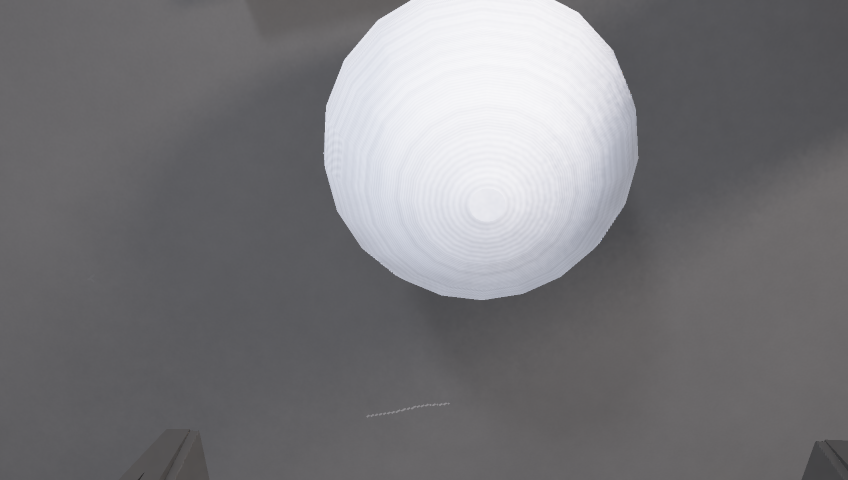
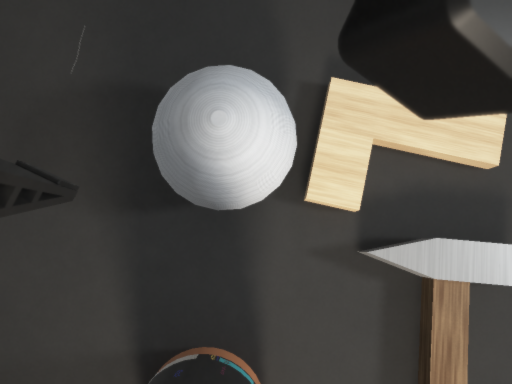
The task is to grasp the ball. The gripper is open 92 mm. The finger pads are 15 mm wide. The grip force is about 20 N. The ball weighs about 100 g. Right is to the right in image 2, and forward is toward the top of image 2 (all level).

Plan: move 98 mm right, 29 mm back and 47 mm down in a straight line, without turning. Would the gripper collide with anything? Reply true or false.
false
